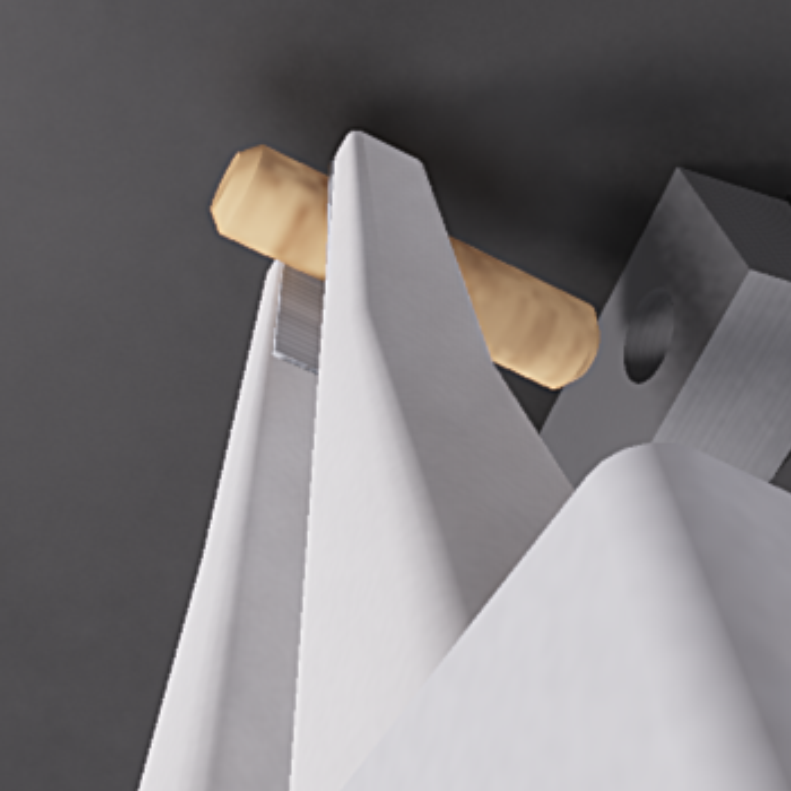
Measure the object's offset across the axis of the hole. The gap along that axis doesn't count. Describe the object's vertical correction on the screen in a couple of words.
Move it up
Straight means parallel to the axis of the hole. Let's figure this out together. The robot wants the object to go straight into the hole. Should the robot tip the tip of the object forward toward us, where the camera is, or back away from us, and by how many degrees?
Forward toward us, 3 degrees.
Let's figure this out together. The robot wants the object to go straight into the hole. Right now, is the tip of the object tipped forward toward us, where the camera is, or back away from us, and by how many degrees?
Back away from us, 3 degrees.
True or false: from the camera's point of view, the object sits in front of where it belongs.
True
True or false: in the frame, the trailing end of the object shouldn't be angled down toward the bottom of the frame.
False
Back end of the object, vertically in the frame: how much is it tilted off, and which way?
9°, up
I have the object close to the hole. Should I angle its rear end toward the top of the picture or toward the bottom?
Bottom
